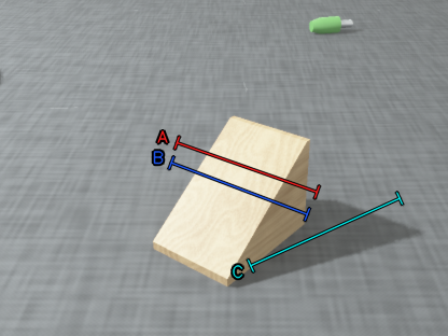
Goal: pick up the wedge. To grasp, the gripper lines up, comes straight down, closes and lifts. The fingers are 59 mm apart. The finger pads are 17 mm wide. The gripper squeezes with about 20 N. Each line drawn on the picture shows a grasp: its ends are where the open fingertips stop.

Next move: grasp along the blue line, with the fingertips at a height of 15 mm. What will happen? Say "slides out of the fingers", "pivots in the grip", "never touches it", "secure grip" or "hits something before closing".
secure grip
